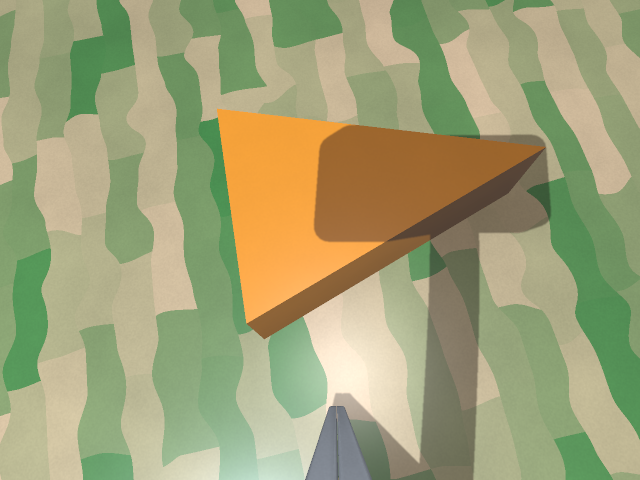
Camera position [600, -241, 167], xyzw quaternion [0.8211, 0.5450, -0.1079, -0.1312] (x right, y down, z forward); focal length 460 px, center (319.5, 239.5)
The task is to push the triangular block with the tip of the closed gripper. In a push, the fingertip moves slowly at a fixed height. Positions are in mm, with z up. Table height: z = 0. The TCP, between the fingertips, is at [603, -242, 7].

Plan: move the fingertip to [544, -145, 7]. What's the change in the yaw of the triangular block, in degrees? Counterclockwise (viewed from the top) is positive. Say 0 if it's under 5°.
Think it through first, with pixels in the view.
The push goes from [336, 413] to [507, 160].
In the view, it goes mostly up.
The center of mass is at [337, 208]. Projected to the push's height, it's at [337, 219].
The push's line passes right of the center of mass.
Pushing up, right of the center of mass, turns it counterclockwise.
Answer: 9
